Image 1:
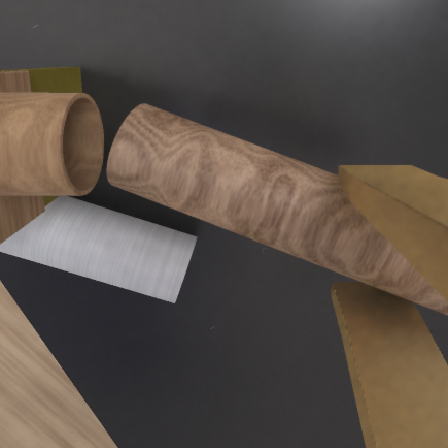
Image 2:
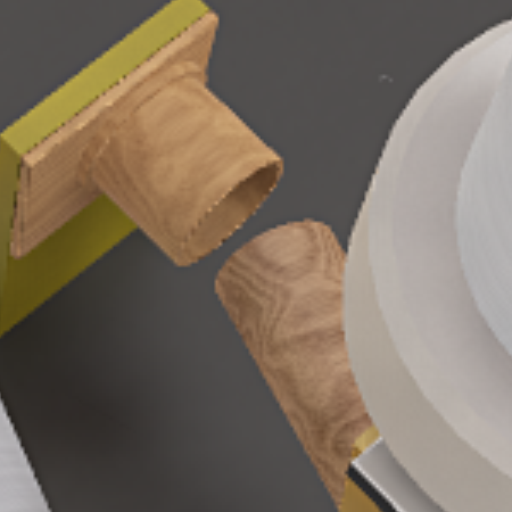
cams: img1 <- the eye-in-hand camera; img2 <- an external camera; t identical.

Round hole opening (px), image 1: (84, 144)
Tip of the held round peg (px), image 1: (131, 144)
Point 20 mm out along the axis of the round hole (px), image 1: (153, 144)
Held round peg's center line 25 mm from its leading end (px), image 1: (209, 174)
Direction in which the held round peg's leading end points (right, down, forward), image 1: [-0.94, -0.35, 0.06]
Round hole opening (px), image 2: (230, 213)
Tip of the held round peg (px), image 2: (273, 262)
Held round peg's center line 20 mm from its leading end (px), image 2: (319, 341)
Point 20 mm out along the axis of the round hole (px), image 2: (300, 282)
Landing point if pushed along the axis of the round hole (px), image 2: (228, 217)
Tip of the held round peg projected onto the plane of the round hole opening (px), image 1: (86, 144)
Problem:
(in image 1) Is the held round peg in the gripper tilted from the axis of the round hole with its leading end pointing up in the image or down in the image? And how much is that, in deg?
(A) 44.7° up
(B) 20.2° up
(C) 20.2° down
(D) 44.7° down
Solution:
B
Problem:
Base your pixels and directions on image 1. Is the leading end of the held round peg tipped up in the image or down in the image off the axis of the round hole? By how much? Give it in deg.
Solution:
20.2° up
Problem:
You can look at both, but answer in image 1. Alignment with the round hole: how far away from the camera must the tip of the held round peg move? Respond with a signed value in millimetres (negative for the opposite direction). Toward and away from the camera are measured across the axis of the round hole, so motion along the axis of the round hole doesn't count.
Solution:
-1
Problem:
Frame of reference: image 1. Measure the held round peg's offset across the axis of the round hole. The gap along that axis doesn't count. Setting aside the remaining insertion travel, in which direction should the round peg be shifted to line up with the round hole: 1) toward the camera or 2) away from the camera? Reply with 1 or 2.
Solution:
1
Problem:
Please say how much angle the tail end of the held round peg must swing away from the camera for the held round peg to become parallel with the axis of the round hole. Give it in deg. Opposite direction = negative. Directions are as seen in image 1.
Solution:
4.8
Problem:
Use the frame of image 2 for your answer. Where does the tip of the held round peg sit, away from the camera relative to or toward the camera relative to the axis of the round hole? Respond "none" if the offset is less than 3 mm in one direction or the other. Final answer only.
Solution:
none
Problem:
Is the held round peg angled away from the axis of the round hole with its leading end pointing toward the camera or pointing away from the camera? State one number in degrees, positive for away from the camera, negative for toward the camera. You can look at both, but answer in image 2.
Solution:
15.9
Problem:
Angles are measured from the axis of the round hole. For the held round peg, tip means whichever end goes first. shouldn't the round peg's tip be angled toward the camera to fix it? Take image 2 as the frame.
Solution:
yes
